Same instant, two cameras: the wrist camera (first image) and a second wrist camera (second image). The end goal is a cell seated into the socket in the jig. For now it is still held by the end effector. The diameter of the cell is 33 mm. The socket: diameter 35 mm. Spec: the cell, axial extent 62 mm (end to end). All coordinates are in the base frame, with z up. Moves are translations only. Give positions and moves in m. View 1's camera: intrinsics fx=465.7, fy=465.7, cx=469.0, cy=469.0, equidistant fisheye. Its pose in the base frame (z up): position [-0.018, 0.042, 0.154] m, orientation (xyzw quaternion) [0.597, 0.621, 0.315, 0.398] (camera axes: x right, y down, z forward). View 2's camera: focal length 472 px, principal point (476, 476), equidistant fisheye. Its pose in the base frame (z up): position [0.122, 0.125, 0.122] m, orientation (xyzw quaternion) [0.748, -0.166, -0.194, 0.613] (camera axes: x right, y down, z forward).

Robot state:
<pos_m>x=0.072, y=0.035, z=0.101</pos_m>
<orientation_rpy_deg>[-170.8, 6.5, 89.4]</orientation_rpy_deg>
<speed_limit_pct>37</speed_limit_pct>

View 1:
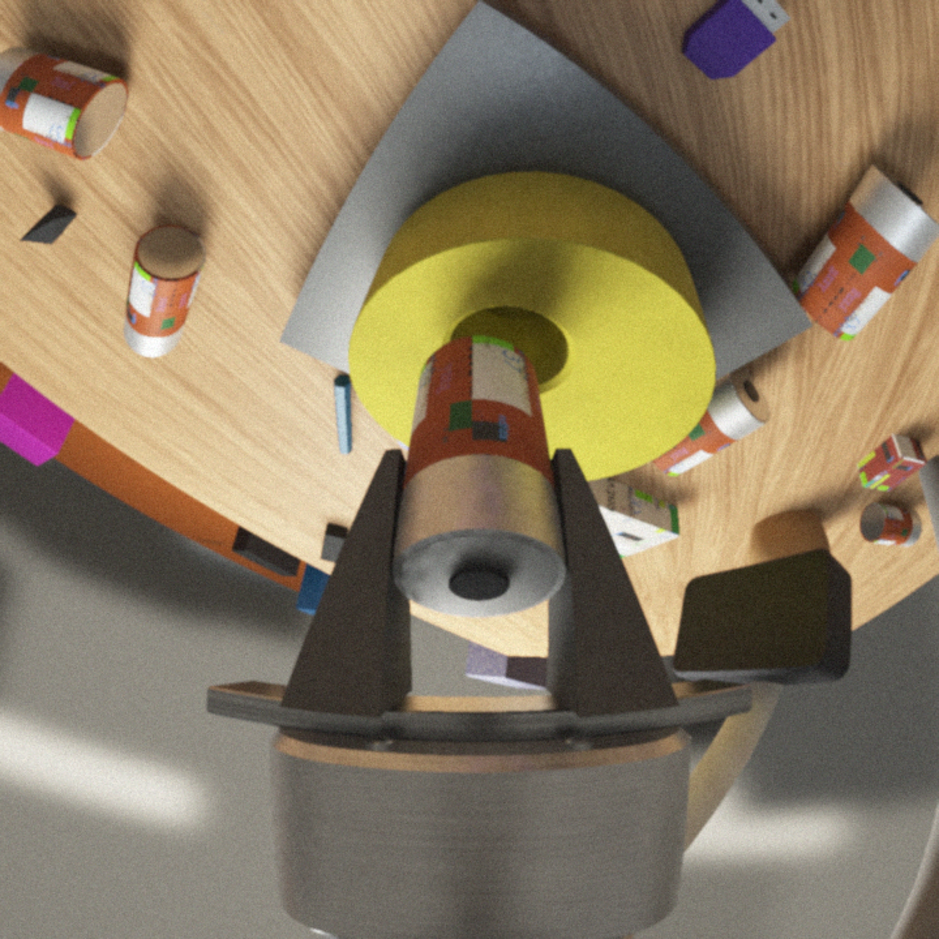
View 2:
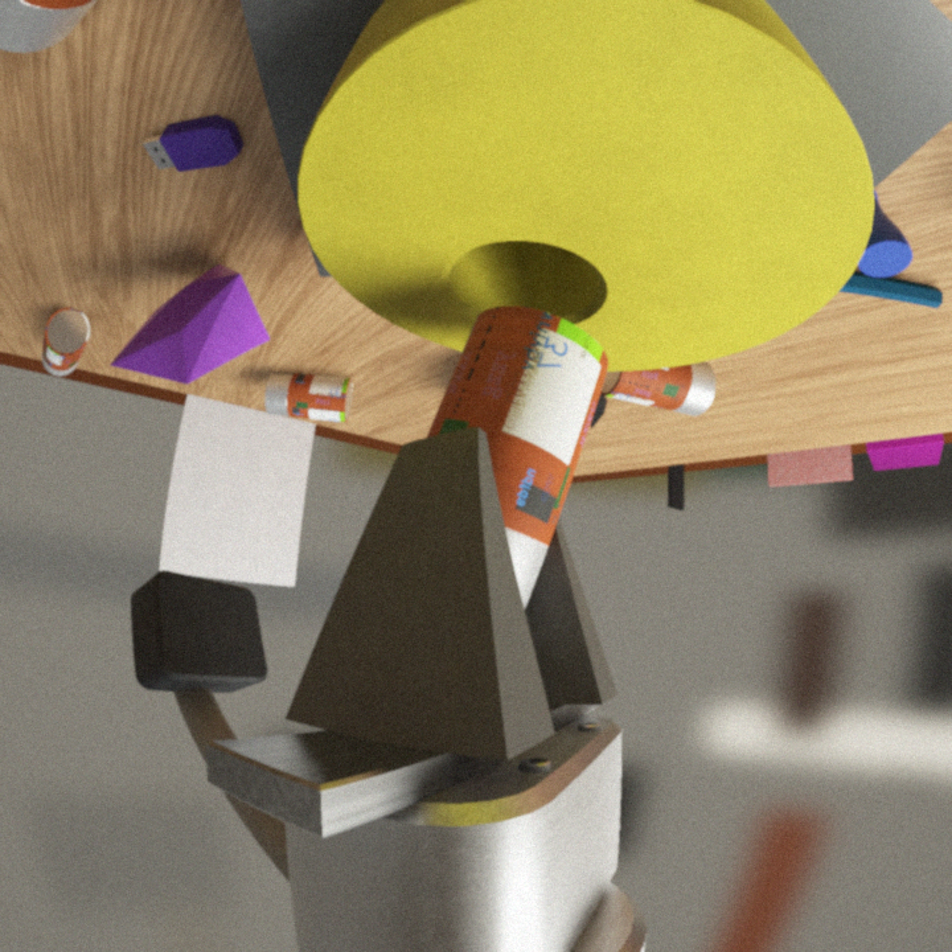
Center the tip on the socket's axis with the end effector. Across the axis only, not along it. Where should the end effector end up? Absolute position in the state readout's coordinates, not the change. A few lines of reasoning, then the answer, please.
Now at x=0.072, y=0.035, z=0.101
Move by x=-0.002, y=0.008, z=0.000
x: 0.072 - 0.002 = 0.070
y: 0.035 + 0.008 = 0.043
z: 0.101 + 0.000 = 0.101
=> x=0.070, y=0.043, z=0.101
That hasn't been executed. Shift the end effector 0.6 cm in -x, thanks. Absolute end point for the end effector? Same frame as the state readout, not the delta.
x=0.066, y=0.035, z=0.101
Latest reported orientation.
[-170.8, 6.5, 89.4]
